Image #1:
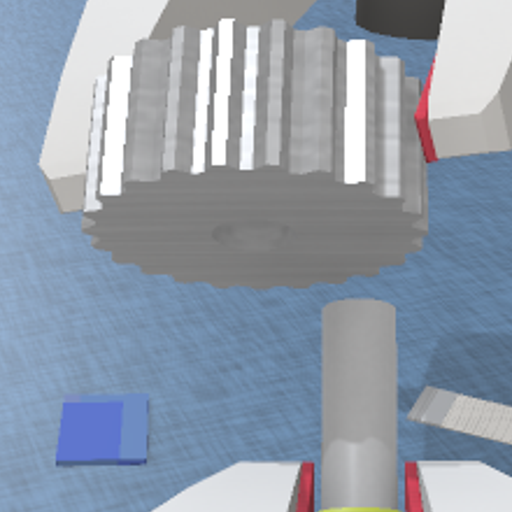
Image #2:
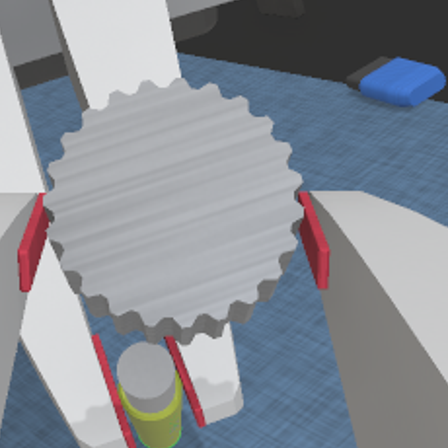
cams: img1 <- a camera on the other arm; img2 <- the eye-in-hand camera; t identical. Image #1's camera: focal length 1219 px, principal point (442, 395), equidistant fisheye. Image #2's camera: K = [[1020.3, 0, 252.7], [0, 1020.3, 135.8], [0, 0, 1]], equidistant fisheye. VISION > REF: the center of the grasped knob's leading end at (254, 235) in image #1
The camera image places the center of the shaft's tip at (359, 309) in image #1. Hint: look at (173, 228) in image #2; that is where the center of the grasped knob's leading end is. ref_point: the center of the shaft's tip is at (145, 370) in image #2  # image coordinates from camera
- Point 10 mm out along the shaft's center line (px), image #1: (359, 223)
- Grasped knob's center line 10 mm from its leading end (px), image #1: (257, 140)
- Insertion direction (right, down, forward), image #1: [0.02, 0.97, -0.23]
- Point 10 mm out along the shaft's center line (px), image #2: (143, 359)
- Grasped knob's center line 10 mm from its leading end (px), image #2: (173, 207)
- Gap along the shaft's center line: 0.2 cm
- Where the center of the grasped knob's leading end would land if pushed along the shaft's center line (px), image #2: (173, 232)
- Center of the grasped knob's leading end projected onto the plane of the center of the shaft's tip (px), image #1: (253, 255)
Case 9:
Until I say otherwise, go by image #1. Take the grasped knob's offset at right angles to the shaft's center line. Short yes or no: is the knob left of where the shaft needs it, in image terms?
Yes
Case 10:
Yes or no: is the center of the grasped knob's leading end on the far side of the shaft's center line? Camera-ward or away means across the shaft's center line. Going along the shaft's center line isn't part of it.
No
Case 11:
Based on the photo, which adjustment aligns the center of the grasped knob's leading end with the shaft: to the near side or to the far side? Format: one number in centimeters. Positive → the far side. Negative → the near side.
1.7
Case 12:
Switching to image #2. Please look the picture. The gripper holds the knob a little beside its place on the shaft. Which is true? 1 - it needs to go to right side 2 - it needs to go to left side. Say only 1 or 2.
2
